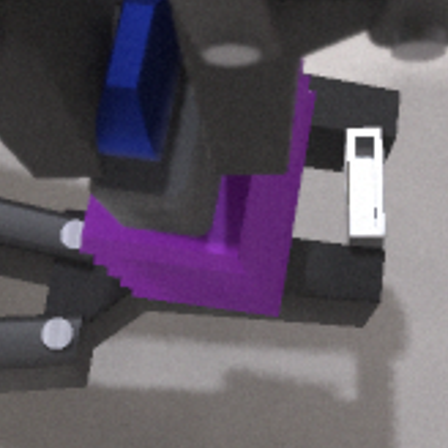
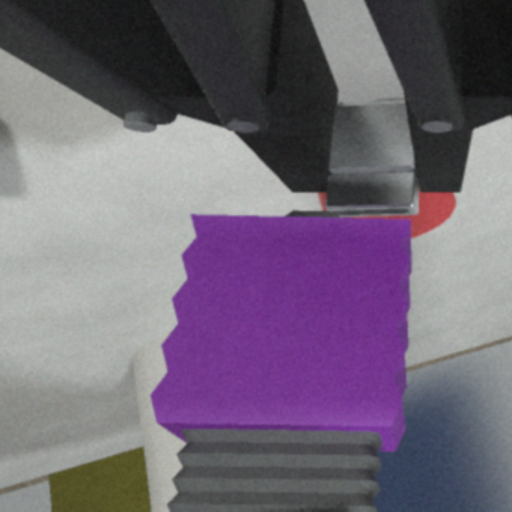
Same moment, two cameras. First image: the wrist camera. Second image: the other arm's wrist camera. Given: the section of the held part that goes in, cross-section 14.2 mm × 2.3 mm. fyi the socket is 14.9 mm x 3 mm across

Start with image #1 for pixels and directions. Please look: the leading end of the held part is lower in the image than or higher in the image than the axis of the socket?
Lower
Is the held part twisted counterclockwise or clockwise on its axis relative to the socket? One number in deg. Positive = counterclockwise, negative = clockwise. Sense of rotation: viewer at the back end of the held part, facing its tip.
-10
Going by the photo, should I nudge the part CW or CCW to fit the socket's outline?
Nudge it 10° CCW.
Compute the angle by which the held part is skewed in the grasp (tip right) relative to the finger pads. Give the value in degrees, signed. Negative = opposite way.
7
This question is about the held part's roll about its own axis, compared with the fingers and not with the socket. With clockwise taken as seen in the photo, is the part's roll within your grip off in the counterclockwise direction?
No
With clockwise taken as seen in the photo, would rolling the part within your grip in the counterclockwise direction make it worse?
No
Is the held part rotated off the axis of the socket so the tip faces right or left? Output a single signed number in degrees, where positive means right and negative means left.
7
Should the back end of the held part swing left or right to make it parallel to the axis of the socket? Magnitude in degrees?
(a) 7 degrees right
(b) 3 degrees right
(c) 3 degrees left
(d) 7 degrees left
a
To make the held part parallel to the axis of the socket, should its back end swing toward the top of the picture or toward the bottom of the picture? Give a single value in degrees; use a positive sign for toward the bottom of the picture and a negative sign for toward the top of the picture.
1
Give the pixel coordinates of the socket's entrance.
(365, 181)
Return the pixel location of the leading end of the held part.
(233, 202)
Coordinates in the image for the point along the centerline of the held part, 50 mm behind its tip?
(158, 87)
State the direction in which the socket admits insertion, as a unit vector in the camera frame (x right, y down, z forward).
[0.00, 0.38, 0.92]
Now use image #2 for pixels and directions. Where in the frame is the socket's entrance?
(371, 212)
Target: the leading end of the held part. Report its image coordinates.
(313, 212)
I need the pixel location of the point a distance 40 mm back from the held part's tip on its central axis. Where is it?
(282, 467)
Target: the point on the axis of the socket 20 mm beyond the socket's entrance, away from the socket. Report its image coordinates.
(365, 313)
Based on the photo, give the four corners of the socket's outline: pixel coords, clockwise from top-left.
(333, 210), (407, 208), (410, 213), (337, 215)
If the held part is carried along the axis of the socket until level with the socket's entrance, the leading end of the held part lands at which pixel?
(317, 174)
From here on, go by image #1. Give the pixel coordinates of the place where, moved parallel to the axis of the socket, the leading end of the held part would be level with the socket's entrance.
(236, 213)
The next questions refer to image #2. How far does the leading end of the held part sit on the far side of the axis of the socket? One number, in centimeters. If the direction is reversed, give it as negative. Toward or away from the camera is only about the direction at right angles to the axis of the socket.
-1.80
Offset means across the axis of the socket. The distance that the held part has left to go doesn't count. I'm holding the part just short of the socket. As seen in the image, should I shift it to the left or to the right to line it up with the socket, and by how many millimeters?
To the right, 10.5 mm
